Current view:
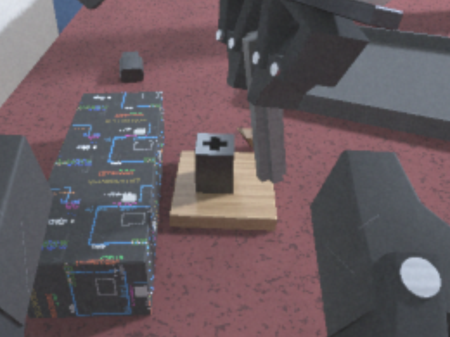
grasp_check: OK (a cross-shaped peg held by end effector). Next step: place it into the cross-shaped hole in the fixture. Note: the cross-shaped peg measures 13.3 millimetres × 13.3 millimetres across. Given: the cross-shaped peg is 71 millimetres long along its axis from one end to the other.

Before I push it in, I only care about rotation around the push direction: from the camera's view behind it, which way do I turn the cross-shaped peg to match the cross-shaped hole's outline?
Clockwise

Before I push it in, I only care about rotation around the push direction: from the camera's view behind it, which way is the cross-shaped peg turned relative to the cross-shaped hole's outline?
Counterclockwise

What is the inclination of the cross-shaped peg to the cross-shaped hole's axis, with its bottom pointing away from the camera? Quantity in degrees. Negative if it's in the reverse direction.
0

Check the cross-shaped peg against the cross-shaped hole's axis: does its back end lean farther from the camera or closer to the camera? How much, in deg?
0°

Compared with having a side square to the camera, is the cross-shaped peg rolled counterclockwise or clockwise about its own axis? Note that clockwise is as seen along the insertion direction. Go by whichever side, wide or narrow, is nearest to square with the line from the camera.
counterclockwise

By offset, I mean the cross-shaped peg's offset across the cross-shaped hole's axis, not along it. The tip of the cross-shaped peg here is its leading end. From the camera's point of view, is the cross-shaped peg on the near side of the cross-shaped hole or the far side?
The near side.

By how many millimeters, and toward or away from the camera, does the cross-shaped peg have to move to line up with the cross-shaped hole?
32.1 mm away from the camera.

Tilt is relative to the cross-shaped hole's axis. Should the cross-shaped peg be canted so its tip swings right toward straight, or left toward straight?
Left

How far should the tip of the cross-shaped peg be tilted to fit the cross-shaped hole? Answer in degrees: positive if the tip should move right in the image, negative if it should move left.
-7°

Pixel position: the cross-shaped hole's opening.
(214, 143)

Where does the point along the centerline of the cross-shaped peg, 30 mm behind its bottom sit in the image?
(267, 121)

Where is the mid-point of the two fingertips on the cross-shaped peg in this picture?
(260, 96)

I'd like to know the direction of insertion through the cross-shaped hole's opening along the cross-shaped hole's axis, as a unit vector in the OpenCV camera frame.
[0.03, 0.87, 0.50]

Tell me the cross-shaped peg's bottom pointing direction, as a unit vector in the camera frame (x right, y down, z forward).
[0.15, 0.87, 0.48]

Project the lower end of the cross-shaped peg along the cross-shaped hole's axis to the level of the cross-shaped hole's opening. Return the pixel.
(271, 182)

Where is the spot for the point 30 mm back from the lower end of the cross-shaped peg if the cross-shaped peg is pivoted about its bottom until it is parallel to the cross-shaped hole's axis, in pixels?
(275, 121)
